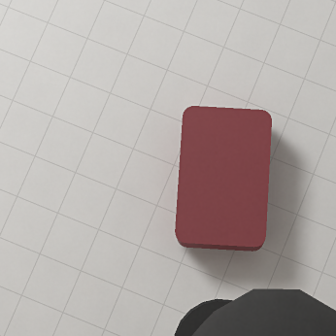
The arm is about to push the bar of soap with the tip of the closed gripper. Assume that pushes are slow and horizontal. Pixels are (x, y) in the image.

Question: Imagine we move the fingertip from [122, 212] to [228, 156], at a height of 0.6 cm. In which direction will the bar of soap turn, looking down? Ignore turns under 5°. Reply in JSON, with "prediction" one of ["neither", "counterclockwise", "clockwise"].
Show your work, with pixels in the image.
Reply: In the image, it goes mostly right.
The center of mass is at [223, 179].
The push's line passes above the center of mass.
Pushing right, above the center of mass, turns it clockwise.
Answer: {"prediction": "clockwise"}
